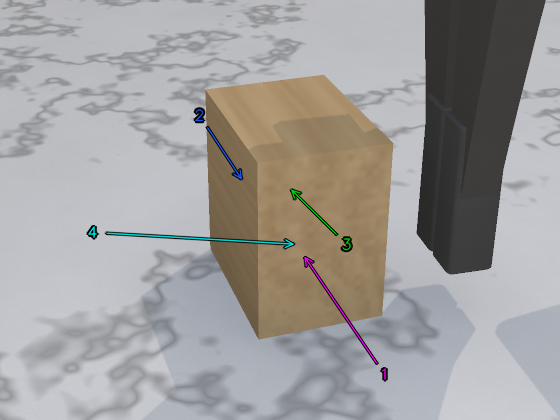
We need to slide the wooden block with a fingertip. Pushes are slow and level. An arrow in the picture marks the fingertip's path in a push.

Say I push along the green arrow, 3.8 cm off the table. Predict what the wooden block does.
It slides, and turns clockwise by about 10° (seen from above).
